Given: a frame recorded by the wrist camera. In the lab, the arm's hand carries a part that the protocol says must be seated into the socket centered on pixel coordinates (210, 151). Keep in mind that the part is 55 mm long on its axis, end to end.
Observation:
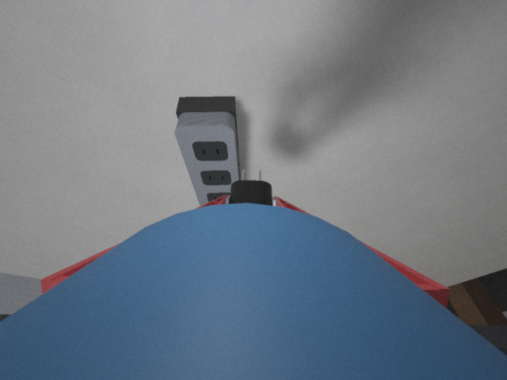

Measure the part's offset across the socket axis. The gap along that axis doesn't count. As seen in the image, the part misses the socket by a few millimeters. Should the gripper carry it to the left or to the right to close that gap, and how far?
To the left, 34.8 mm
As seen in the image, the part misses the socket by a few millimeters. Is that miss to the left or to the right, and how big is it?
To the right, 34.8 mm
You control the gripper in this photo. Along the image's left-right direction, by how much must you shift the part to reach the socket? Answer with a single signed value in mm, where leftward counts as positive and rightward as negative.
+34.8 mm
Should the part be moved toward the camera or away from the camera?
away from the camera
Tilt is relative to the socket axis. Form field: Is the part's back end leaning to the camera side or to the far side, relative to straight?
The back end leans 6° to the far side.
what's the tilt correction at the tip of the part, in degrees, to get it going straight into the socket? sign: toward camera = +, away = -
-6°
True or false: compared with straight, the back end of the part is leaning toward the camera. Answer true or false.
false
